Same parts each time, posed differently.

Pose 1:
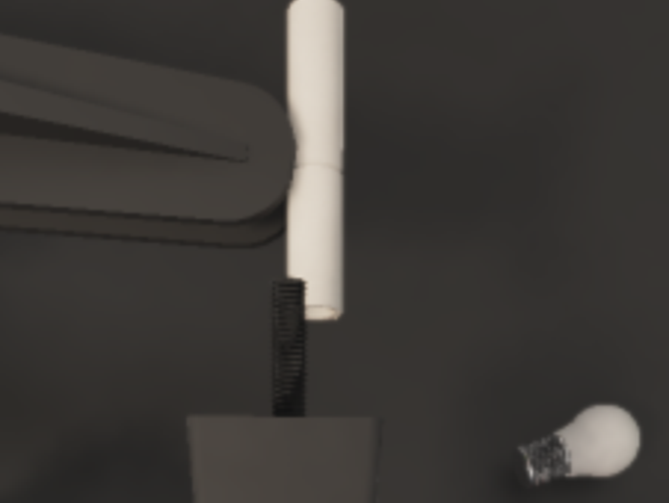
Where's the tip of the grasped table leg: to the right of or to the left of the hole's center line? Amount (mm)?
4.4 mm left
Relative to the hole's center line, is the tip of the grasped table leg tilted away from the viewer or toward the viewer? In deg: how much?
3 degrees toward
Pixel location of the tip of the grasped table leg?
[289, 281]

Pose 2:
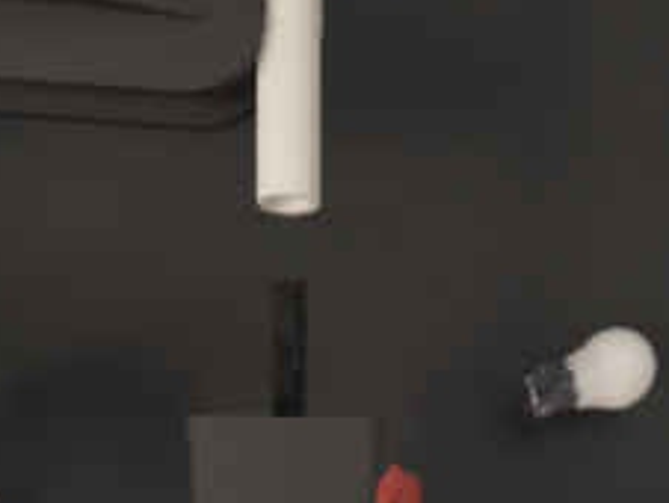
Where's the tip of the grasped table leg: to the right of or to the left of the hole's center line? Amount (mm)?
0.0 mm
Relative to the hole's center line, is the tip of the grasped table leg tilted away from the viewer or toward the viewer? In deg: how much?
0 degrees
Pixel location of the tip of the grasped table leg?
[289, 281]
